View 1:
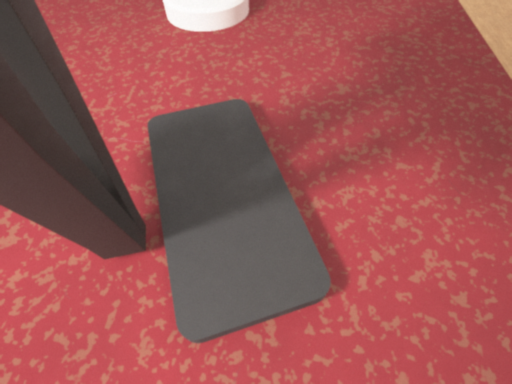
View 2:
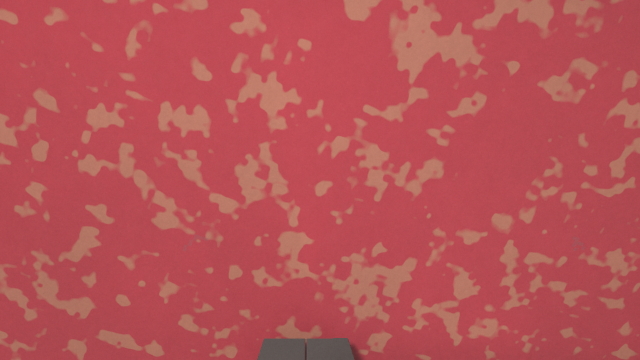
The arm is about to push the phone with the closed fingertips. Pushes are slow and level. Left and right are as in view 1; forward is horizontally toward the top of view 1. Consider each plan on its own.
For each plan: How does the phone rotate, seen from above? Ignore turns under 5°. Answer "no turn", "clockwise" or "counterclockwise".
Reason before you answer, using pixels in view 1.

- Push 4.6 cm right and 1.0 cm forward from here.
Center of mass: (222, 190)
Path: (125, 241) to (212, 224)
Looking along the push, its line passes 2.1 cm right of the center of mass.
Pushing on the right turns it counterclockwise.
Answer: counterclockwise

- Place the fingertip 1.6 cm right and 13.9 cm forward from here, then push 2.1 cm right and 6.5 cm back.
Center of mass: (222, 190)
Path: (189, 85) to (207, 141)
The line of the push goes through the center of mass.
That leaves almost no lever to turn it.
Answer: no turn

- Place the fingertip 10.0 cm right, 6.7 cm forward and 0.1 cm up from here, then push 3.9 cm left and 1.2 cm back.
Center of mass: (222, 190)
Path: (301, 147) to (241, 162)
Looking along the push, its line passes 1.8 cm right of the center of mass.
Pushing on the right turns it counterclockwise.
Answer: counterclockwise
